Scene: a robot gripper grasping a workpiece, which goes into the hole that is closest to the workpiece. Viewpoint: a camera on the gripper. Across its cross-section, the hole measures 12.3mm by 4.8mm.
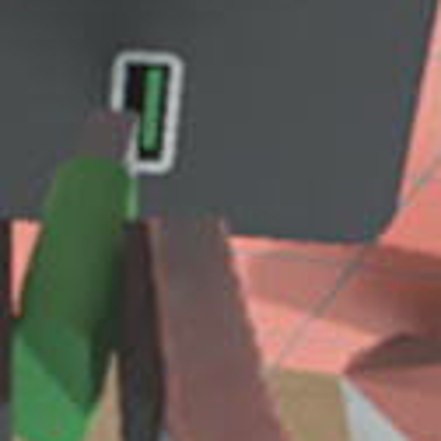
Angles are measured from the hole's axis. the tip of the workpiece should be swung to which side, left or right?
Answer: left
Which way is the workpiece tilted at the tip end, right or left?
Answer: Right
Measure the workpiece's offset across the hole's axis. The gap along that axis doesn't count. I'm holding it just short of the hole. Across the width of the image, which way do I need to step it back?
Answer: To the right.
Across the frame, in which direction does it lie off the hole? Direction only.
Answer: left
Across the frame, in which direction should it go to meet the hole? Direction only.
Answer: right
